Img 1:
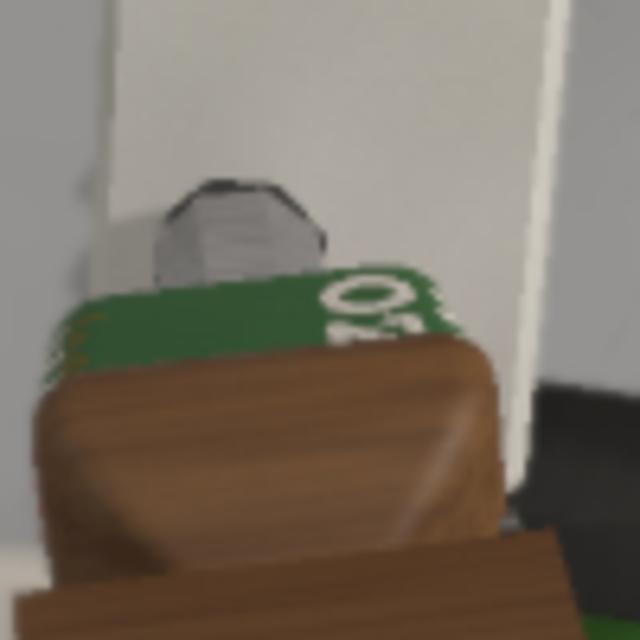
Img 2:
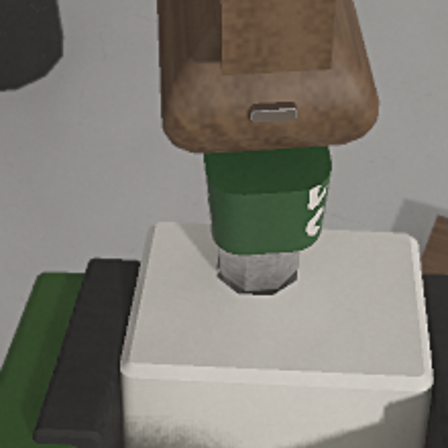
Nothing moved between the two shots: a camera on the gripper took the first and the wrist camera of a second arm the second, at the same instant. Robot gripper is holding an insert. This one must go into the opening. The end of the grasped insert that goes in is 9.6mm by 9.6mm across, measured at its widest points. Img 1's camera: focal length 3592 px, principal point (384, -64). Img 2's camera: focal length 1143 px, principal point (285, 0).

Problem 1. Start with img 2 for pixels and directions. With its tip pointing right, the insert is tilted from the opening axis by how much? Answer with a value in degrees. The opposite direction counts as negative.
1
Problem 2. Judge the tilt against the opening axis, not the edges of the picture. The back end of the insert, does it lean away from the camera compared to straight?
No
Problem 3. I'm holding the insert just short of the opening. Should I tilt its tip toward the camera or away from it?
Toward the camera.
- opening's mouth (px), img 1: (239, 258)
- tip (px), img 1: (236, 263)
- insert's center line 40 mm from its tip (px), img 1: (290, 626)
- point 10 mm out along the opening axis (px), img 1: (220, 333)
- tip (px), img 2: (258, 260)
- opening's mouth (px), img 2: (257, 267)
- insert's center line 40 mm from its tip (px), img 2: (263, 6)
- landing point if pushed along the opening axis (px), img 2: (258, 266)
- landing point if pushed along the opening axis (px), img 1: (238, 256)
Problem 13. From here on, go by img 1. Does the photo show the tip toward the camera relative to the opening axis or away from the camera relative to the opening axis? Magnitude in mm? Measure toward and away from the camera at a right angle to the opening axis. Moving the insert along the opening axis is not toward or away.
toward, 0.1 mm
